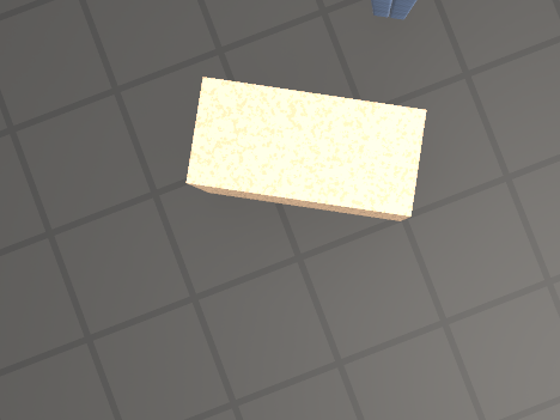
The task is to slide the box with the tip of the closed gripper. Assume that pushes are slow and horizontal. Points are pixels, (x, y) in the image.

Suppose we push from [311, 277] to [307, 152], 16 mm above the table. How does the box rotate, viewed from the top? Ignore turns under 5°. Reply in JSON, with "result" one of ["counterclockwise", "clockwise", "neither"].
{"result": "neither"}
